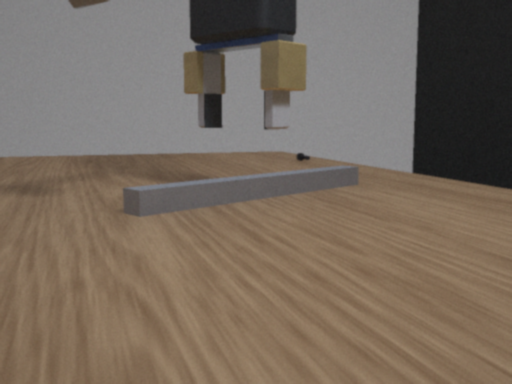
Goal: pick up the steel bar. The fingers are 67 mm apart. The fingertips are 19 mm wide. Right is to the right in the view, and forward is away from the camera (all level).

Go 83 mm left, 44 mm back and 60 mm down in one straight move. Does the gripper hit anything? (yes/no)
yes
